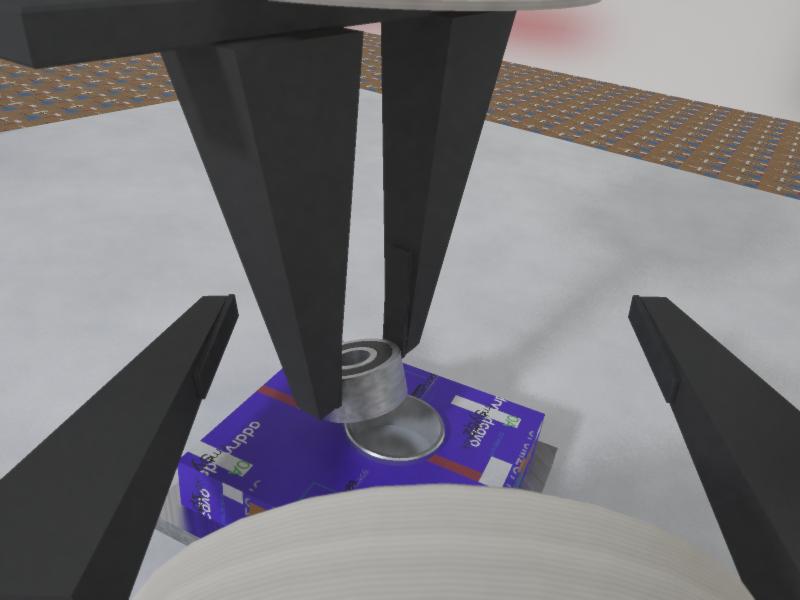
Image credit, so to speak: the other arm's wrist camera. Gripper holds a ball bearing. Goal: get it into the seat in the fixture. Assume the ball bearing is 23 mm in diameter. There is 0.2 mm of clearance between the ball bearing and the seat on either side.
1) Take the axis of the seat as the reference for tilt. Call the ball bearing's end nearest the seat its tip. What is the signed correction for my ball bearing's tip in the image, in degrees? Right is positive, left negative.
-16°
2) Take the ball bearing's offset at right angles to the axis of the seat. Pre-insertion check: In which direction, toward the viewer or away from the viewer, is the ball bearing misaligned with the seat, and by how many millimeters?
Toward the viewer, 3.7 mm
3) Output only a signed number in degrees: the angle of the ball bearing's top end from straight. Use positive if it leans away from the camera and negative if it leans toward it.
11
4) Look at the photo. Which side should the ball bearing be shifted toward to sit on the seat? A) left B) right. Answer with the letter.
B
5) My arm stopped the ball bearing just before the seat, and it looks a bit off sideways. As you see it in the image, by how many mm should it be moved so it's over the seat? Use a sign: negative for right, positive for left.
-9.1 mm
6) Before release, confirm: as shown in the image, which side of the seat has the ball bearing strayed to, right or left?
Left
